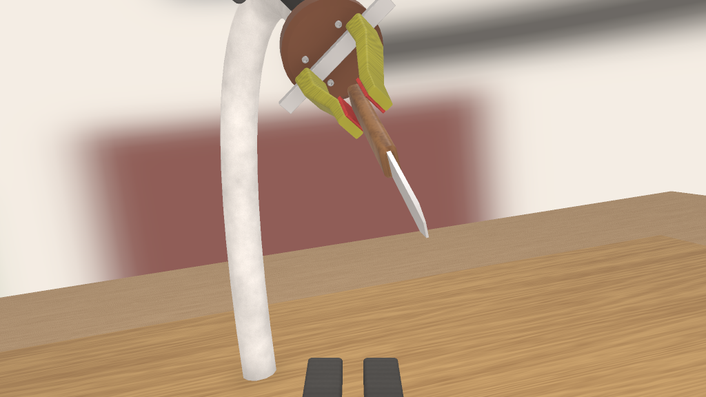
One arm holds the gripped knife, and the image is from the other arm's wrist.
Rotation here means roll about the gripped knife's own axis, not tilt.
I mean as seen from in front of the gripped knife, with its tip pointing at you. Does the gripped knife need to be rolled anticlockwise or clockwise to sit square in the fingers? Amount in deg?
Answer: 29.5° anticlockwise
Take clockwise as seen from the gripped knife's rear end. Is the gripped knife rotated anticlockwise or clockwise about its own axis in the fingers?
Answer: anticlockwise
